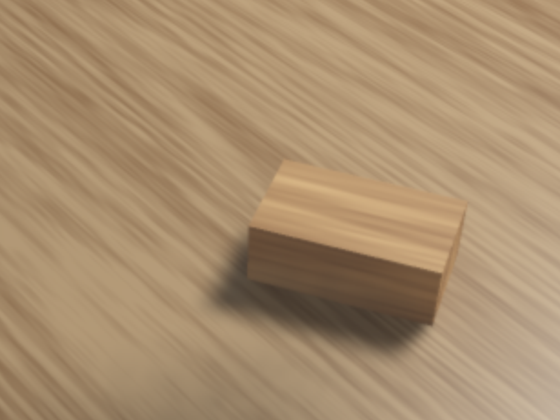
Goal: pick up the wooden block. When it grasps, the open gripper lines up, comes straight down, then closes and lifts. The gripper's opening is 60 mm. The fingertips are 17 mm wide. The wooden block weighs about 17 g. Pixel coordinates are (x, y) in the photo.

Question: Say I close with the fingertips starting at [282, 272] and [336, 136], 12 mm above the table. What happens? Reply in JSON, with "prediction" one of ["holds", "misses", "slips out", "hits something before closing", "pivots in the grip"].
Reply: {"prediction": "holds"}
